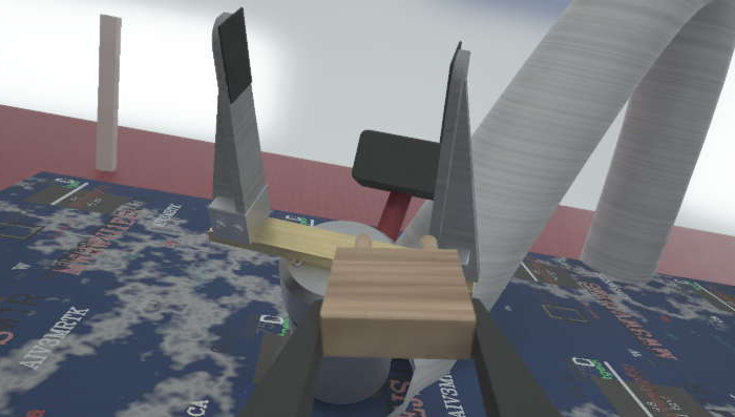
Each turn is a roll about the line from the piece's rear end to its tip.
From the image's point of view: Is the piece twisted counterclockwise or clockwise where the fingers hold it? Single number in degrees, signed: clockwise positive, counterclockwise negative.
2
